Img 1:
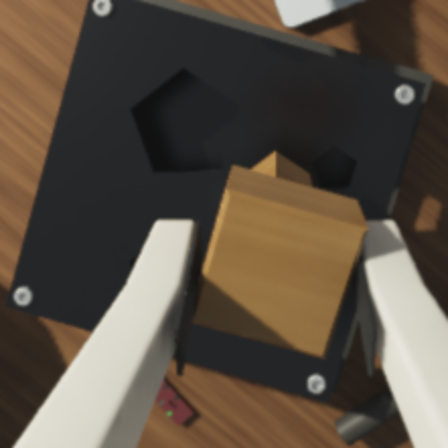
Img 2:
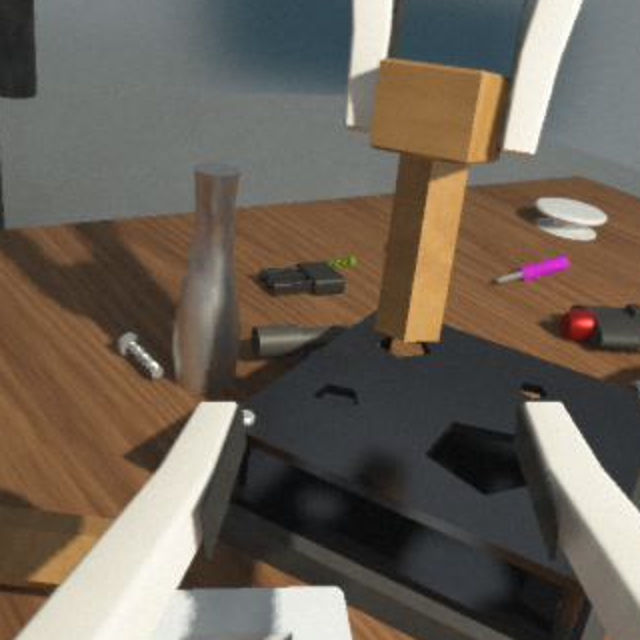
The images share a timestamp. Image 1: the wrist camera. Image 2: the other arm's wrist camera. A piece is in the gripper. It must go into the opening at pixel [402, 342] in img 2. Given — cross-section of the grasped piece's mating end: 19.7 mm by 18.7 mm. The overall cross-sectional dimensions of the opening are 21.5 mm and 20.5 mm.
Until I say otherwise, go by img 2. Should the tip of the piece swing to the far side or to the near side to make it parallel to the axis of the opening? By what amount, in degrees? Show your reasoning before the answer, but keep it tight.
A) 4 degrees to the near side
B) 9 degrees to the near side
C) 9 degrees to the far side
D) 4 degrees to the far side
If it were straight, the piece would be seen about 64° from end-on
It's seen about 73° from end-on
Its rear end leans 73 - 64 = 9° to the far side, so its tip points to the near side
Answer: C
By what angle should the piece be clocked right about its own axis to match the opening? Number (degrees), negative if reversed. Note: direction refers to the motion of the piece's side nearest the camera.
0
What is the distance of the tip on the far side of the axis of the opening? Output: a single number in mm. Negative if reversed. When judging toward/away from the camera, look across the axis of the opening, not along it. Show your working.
Img 2: tip at (407, 331), opening at (402, 342)
Img 1: tip at (276, 185), opening at (292, 310)
Let g be the gap along the axis, d the offset away from img 2's camera, and s the offset to the right in img 2
s ≈ 1.2 mm
In img 2 it looks 3.6 mm out along the axis: 0.9 g + 0.45 d = 3.6
In img 1 it looks -36.1 mm out along the axis: 0.26 g + 0.96 d + 0.13 s = -36.1
Solving: g = 26.5 mm, d = -44.9 mm
Answer: -44.9
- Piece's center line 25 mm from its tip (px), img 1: (276, 207)
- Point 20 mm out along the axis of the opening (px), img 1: (291, 327)
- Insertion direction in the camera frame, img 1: [0.04, -0.07, 1.00]
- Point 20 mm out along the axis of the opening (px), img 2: (411, 294)
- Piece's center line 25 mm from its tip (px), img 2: (420, 252)
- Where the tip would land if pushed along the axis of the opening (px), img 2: (393, 404)
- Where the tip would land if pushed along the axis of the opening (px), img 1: (279, 177)
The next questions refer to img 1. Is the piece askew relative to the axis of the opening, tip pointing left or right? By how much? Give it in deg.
2 degrees left
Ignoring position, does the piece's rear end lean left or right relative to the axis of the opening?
Right
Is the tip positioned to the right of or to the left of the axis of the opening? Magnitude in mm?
4.2 mm left
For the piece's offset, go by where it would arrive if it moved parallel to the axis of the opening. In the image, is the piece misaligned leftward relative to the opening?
Yes
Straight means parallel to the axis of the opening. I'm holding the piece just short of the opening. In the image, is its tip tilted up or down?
Up
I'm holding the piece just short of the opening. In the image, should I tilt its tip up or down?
Down
